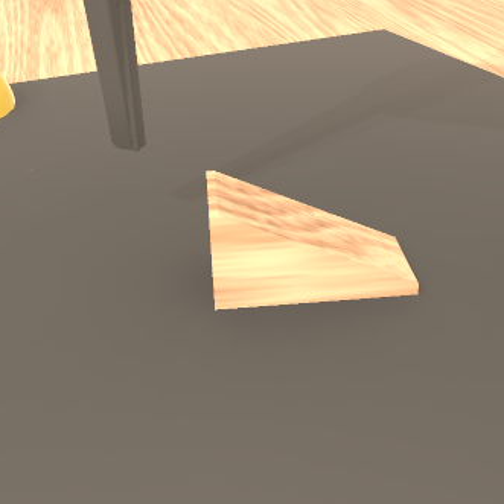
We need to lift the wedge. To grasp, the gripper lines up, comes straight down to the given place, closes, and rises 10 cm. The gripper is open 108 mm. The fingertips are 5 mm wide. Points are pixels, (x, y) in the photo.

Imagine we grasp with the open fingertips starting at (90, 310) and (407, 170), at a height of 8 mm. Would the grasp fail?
Yes
